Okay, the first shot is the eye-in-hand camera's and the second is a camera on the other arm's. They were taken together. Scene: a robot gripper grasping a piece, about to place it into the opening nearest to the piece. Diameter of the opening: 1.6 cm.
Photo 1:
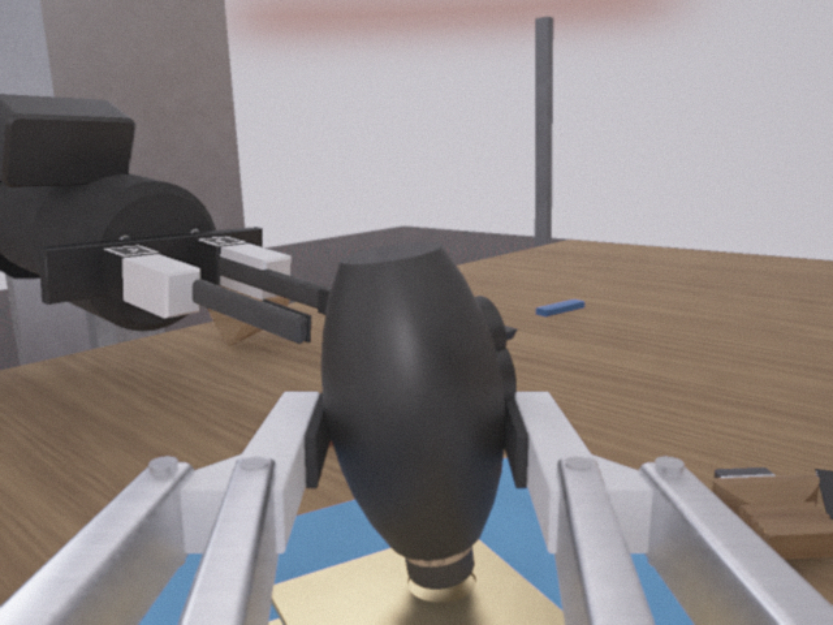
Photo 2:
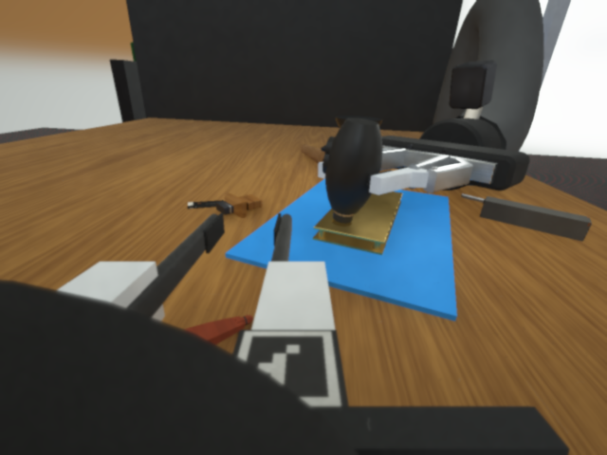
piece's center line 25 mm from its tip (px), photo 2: (348, 189)
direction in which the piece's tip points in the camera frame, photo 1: [0.15, 0.96, 0.24]
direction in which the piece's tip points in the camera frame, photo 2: [-0.12, 0.86, 0.50]
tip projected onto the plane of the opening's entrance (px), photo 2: (342, 222)
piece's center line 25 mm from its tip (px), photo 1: (425, 470)
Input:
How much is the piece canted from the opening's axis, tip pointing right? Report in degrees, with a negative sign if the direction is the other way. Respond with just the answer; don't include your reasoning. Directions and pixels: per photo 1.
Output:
+6
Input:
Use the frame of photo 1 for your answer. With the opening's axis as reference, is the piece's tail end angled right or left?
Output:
left
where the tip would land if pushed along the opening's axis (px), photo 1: (441, 580)
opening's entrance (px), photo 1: (441, 580)
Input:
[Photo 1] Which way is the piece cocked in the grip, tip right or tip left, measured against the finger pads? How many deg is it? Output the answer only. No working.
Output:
8° right
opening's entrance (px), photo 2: (341, 222)
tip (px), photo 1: (441, 569)
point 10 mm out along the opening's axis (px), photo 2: (343, 210)
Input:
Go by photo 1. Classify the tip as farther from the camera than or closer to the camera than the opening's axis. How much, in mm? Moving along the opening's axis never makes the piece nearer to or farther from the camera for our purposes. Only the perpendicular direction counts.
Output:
0 mm
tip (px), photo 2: (342, 218)
